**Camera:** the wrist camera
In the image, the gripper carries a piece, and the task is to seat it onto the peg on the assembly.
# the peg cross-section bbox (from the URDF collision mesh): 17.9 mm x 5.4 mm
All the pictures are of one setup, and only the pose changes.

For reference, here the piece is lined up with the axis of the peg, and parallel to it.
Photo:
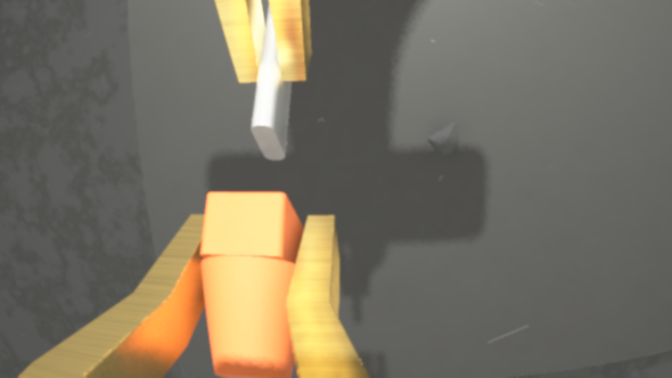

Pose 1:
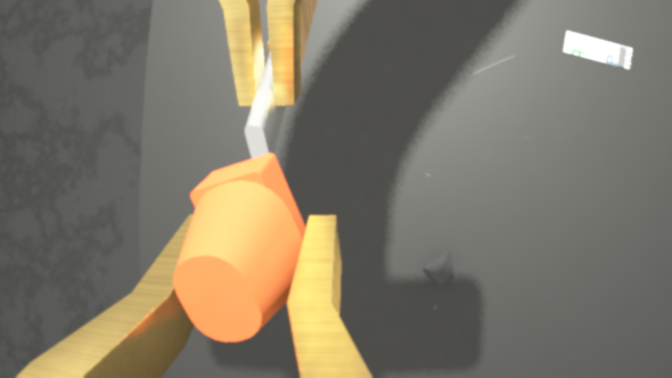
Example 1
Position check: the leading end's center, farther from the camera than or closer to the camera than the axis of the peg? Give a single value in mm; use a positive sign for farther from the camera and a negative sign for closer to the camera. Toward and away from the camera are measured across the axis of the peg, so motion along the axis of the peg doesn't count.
-9.0

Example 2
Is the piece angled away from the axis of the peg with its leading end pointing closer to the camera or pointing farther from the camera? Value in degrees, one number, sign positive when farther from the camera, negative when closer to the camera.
24.5

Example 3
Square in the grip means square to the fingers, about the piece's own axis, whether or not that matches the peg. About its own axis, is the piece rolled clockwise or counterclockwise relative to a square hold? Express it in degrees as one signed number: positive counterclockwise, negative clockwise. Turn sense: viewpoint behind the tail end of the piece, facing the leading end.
17.4

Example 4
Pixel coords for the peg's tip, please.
(258, 149)

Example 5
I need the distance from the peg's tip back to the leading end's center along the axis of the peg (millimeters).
31.0 mm

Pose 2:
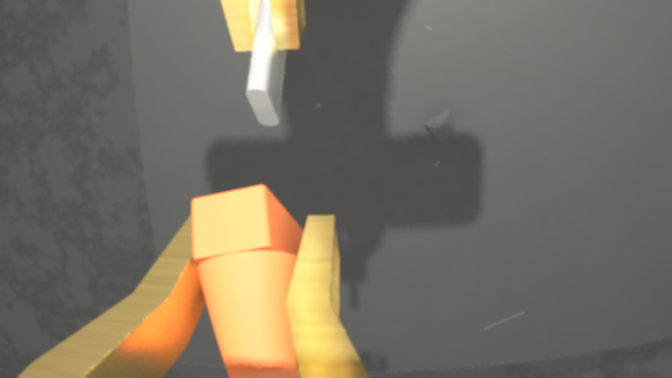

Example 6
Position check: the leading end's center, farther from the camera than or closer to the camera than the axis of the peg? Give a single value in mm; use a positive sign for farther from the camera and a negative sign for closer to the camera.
-0.1

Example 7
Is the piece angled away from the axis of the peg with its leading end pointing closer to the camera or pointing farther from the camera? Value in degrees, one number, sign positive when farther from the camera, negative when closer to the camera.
4.7

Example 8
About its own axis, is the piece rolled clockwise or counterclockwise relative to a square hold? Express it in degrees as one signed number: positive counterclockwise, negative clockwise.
6.7

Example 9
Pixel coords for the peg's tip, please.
(263, 108)

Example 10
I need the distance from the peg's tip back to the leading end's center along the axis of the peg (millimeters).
28.7 mm

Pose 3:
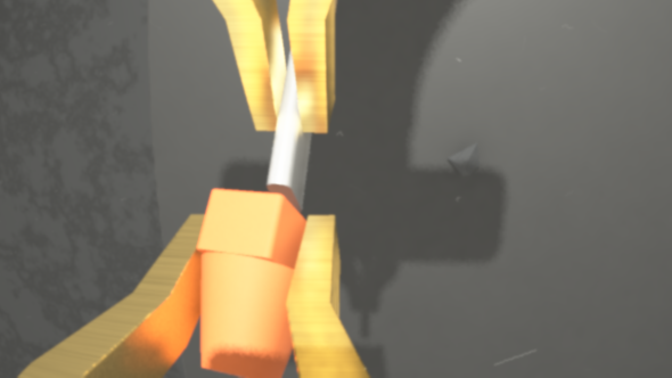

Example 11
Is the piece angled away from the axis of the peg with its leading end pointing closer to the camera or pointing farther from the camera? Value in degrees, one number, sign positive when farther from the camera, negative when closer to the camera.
-1.1

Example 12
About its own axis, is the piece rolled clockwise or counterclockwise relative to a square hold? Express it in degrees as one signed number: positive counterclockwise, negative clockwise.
9.2

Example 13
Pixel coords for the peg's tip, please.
(285, 199)

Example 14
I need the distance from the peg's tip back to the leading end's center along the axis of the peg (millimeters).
4.7 mm

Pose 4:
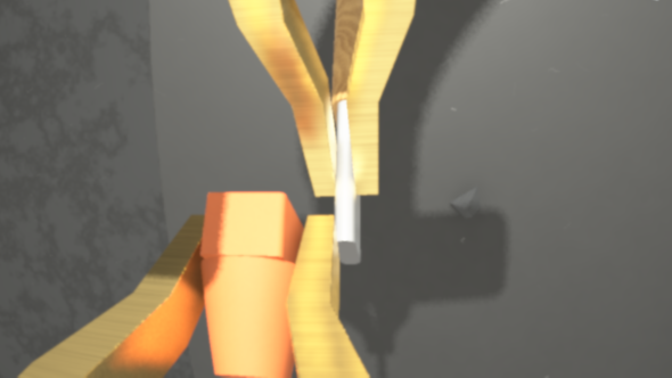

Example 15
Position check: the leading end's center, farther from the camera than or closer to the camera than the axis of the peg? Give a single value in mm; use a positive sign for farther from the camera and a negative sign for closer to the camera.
-23.5

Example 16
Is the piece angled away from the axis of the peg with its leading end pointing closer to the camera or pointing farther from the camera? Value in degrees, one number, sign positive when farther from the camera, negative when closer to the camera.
-4.8

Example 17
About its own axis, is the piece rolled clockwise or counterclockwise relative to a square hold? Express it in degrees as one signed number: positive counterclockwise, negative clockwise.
0.0

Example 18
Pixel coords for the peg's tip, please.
(347, 253)

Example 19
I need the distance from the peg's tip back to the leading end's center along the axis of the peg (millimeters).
1.6 mm

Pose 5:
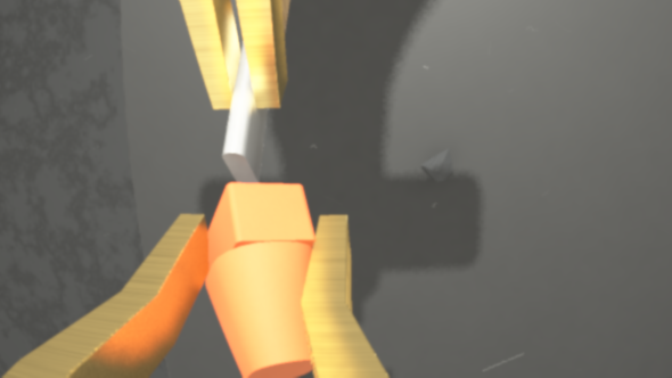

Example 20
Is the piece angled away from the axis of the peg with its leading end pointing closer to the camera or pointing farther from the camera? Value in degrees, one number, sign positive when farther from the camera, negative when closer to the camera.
6.8

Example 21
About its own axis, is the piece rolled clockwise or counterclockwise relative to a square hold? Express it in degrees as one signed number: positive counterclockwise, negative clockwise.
-29.3

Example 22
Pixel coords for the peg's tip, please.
(241, 171)

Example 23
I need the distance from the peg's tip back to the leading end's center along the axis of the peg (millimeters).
11.7 mm

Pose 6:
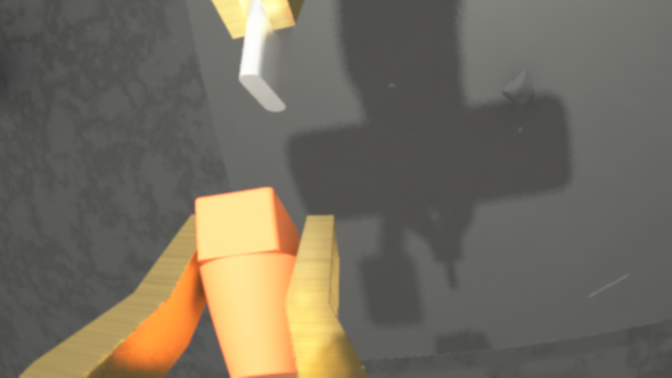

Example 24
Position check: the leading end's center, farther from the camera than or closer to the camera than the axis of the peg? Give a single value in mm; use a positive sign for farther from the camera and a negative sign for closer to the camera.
7.7

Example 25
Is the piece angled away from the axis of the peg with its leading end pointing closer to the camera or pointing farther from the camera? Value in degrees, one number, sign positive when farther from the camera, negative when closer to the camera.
4.7

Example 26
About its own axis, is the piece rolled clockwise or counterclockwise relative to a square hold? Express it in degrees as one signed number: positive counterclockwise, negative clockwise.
0.2

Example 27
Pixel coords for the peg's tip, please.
(263, 93)

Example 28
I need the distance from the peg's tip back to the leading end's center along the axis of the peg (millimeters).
27.9 mm

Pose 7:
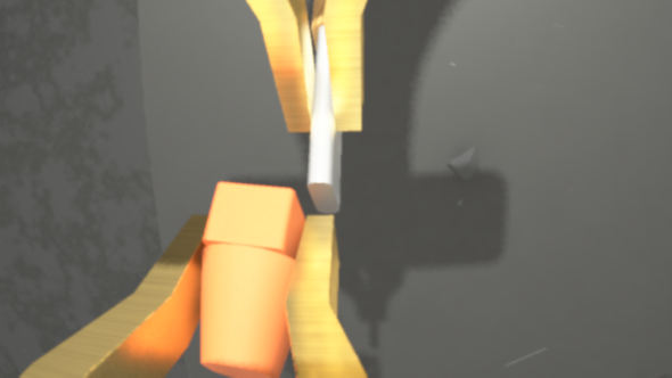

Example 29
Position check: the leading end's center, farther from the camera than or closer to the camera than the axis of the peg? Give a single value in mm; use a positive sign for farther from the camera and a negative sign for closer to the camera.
2.4

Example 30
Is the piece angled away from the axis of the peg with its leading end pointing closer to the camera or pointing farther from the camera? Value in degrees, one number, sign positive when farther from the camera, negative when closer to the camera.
3.5

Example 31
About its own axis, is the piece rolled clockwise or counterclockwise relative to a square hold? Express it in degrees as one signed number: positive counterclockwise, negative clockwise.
-0.2

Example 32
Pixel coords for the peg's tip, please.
(324, 198)

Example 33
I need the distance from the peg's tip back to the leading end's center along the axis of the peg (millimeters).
4.4 mm
